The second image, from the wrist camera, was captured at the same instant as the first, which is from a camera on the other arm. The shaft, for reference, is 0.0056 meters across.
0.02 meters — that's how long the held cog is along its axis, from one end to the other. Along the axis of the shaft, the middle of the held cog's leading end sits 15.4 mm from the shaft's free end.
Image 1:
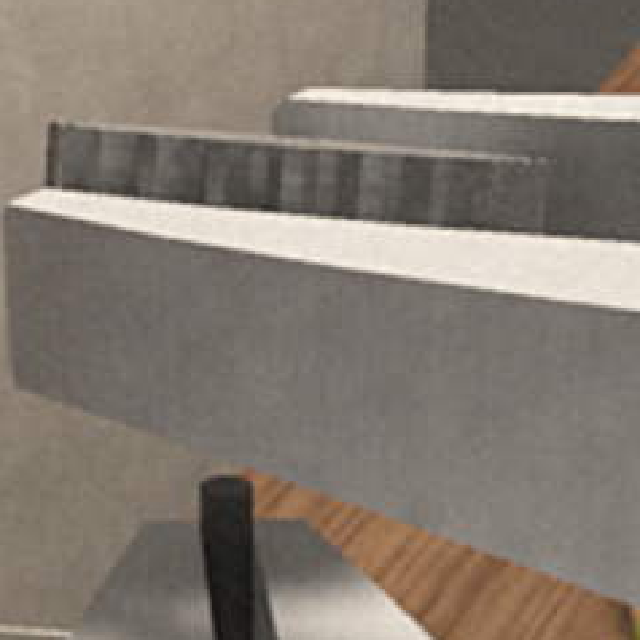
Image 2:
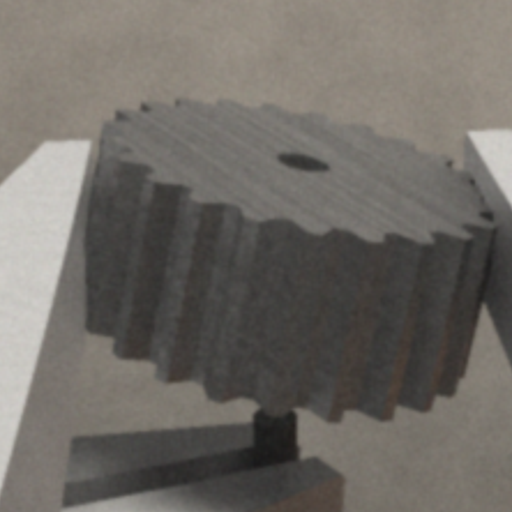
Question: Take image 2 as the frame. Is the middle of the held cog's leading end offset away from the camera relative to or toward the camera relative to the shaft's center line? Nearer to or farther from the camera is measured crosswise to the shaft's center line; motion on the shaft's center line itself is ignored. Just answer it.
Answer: Toward
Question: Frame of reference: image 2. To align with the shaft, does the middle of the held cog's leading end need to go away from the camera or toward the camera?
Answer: Away
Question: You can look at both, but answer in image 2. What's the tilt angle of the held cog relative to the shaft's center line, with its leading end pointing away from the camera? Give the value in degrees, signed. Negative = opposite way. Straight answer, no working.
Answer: -1
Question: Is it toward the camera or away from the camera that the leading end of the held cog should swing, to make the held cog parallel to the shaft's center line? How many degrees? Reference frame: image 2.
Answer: Away, 1 degree
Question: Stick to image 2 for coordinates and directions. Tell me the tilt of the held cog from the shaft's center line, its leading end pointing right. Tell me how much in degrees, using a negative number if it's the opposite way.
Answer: -12
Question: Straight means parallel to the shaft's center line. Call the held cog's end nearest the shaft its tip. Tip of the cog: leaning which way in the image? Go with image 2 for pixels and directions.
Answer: Left
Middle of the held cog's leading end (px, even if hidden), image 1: [276, 354]
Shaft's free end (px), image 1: [226, 486]
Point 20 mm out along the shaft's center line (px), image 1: [225, 297]
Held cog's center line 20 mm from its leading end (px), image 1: [295, 146]
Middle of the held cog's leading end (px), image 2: [268, 324]
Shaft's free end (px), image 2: [274, 416]
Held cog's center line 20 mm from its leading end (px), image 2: [302, 166]
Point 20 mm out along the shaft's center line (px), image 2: [273, 267]
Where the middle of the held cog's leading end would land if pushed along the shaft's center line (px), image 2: [270, 440]
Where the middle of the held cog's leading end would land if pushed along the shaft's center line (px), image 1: [275, 500]
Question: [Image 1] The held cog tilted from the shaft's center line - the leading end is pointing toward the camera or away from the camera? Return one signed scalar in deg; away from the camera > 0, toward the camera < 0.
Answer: -11
